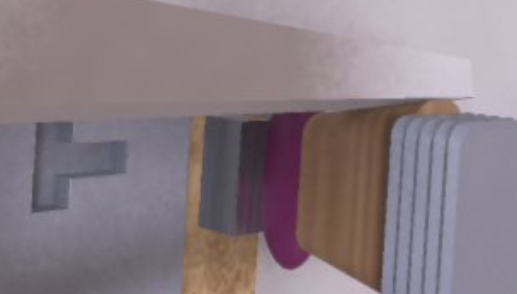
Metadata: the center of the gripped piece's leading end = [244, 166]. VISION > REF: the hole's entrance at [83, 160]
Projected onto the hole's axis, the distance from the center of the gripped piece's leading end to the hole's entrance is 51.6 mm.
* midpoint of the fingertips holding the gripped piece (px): [452, 195]
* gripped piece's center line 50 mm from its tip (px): [476, 213]
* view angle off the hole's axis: 30°
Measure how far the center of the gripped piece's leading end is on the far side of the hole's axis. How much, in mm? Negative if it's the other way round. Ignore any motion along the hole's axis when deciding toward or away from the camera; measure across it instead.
-1.6
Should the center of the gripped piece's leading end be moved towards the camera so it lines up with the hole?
no
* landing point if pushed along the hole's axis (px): [82, 136]
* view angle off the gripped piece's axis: 39°
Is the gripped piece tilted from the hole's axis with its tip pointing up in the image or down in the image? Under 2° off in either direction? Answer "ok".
ok
